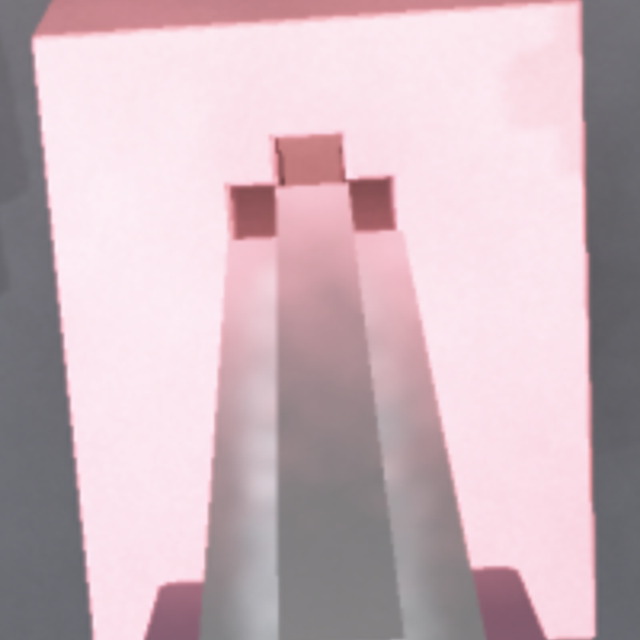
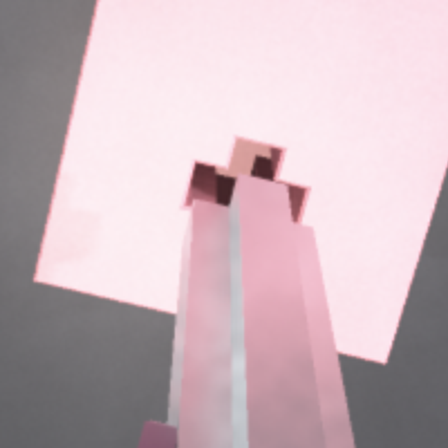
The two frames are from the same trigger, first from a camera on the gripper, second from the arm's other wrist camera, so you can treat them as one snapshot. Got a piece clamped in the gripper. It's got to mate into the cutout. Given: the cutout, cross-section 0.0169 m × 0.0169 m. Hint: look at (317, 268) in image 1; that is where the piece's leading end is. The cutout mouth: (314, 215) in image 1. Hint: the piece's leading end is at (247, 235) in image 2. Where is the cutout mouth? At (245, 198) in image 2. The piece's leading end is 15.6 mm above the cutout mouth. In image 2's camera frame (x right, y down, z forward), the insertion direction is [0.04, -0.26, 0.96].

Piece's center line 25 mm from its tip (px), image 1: (324, 374)
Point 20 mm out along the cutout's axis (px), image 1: (318, 285)
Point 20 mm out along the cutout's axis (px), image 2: (248, 247)
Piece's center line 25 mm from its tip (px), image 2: (251, 311)
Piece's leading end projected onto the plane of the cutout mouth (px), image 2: (245, 198)
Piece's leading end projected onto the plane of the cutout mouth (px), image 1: (314, 215)
